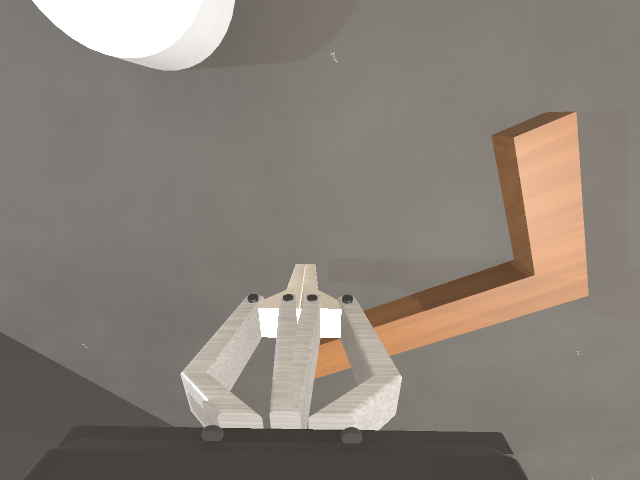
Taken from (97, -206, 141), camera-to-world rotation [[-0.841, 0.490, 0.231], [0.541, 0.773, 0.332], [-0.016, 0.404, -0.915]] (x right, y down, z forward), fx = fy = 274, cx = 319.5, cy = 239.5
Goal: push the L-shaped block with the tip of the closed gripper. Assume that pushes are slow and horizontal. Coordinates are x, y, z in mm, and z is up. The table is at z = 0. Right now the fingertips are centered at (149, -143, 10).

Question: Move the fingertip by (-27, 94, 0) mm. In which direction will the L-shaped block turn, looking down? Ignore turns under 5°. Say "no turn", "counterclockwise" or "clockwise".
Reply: counterclockwise
